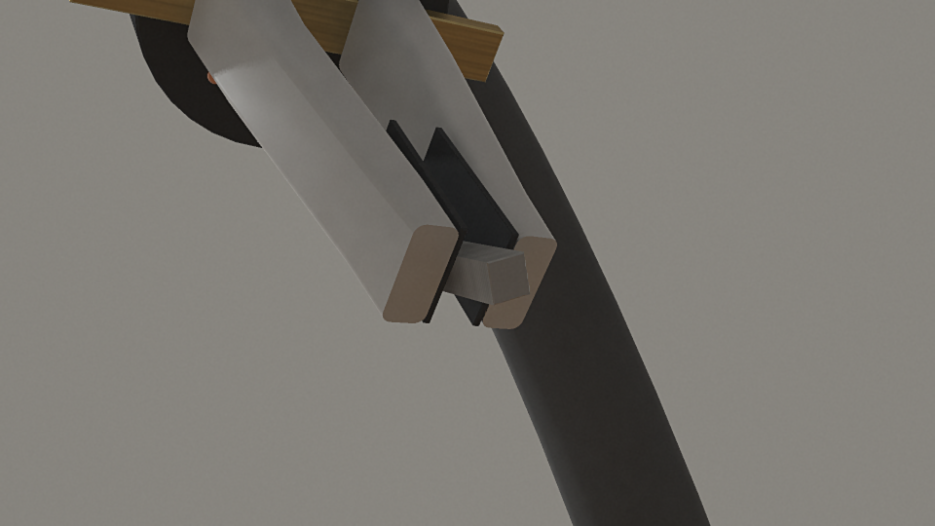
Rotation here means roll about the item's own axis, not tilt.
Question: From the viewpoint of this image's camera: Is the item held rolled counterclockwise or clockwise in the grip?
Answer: counterclockwise
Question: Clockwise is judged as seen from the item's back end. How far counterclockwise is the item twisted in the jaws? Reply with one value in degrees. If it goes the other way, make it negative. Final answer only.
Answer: -19
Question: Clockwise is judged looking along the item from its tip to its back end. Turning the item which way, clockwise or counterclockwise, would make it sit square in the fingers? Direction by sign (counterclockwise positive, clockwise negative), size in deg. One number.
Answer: -19
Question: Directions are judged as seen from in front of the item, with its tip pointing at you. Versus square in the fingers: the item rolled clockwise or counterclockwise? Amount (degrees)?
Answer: counterclockwise, 19 degrees
